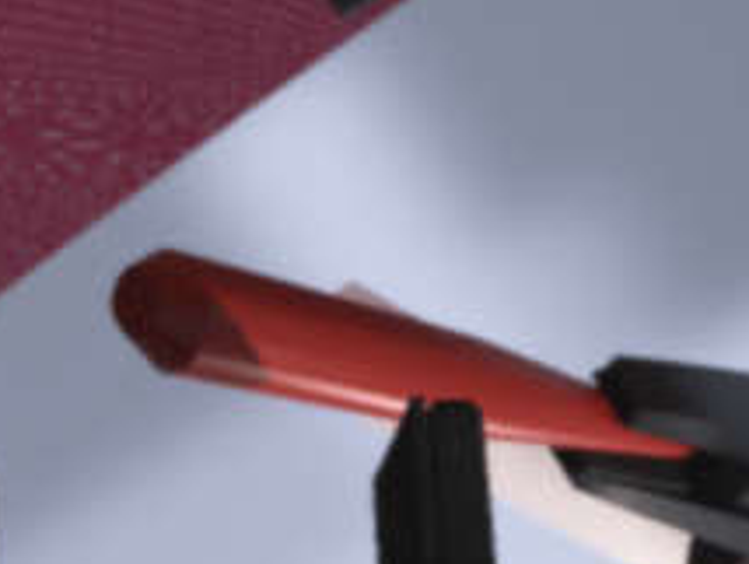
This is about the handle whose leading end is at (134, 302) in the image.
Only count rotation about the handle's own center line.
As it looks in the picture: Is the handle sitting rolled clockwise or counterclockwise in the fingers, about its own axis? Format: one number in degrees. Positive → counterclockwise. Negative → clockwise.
12

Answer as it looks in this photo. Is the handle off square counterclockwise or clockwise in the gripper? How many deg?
12° counterclockwise

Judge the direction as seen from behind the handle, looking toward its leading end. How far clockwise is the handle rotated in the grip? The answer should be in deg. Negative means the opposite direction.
12

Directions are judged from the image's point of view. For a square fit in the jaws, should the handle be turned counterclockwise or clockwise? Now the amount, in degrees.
12° clockwise

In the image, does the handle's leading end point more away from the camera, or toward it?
toward
